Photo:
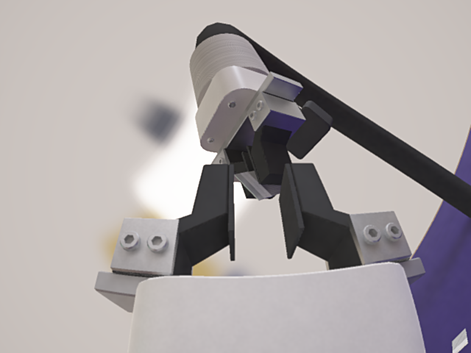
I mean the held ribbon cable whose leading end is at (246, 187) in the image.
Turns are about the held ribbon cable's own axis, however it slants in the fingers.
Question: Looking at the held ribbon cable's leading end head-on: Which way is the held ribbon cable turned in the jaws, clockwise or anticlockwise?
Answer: Anticlockwise
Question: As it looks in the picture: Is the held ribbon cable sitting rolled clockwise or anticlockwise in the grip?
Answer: Anticlockwise
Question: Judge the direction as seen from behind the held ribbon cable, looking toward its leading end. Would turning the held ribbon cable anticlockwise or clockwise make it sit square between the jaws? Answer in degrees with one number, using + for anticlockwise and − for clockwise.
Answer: 18
